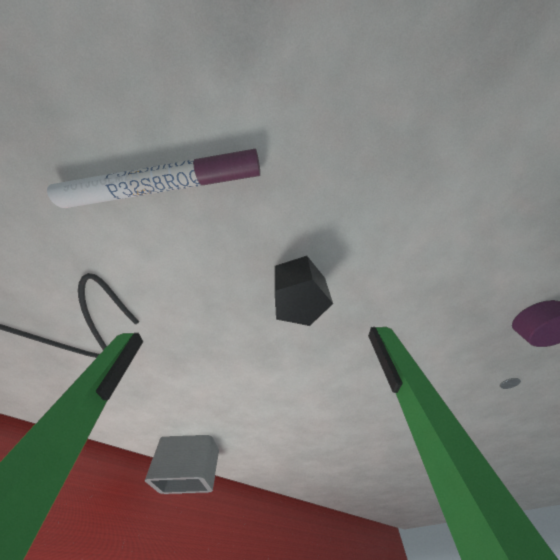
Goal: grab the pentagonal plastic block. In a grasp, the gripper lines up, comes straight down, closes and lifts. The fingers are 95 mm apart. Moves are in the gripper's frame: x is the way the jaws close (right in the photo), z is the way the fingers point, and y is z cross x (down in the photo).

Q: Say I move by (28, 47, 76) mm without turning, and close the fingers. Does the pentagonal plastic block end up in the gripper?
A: Yes.

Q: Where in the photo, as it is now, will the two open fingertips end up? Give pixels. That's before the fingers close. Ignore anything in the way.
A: (243, 302) and (359, 299)

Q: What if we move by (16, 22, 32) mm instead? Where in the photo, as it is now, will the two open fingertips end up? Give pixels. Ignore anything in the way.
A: (208, 318) and (369, 314)

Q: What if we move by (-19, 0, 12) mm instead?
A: (112, 317) and (319, 312)

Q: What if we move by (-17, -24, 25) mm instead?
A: (111, 256) and (324, 252)

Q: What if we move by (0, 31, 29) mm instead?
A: (183, 333) and (342, 329)

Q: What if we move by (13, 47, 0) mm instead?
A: (198, 395) and (375, 390)

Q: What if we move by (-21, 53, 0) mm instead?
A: (138, 402) and (310, 397)
